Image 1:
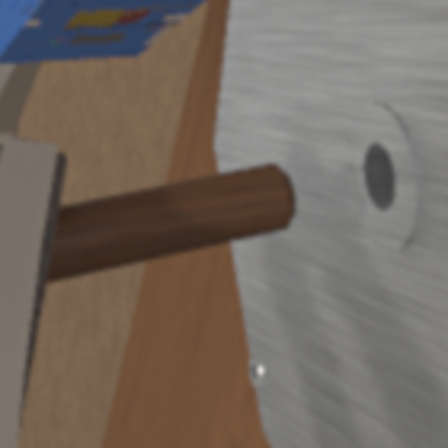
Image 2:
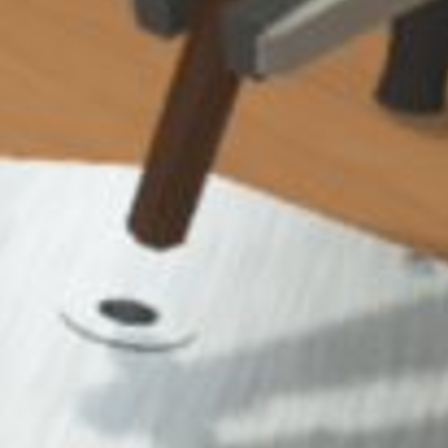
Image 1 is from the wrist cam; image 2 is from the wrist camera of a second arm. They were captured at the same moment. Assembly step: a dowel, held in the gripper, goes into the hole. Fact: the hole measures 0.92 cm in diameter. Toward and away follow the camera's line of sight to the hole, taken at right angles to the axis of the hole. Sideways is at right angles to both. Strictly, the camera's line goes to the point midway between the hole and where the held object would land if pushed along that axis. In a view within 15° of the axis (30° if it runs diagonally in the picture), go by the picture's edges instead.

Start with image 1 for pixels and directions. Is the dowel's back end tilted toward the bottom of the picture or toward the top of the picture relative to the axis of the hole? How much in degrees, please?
5 degrees down
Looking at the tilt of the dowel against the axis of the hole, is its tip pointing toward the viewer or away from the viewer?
toward
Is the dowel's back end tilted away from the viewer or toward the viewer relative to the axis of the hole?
away
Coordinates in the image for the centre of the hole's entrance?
[379, 176]
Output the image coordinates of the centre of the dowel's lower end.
[288, 194]
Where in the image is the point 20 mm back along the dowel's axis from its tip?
[150, 223]
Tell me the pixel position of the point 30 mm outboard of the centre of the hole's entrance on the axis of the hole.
[181, 197]
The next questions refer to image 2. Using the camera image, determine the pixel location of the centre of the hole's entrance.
[128, 311]
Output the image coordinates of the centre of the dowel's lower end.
[152, 239]
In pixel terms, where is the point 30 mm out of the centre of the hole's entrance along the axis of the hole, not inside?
[166, 126]
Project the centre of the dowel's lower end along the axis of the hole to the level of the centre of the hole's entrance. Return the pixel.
[135, 320]
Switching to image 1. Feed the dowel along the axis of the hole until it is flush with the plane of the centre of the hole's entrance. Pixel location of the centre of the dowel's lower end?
[372, 184]
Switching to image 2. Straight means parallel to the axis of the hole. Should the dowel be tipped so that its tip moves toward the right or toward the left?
Its tip should move toward the right.
